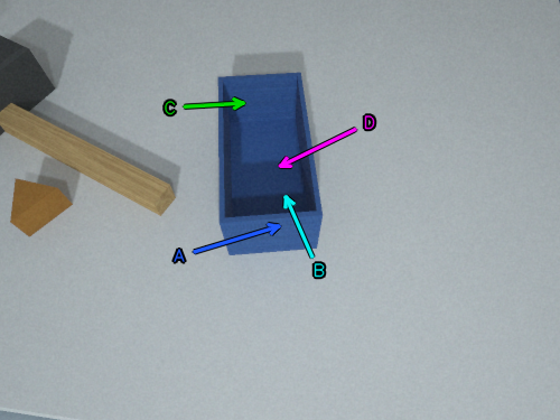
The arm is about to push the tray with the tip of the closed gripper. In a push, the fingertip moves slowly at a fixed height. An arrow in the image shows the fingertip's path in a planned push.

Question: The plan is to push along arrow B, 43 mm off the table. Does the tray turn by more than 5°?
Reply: No.
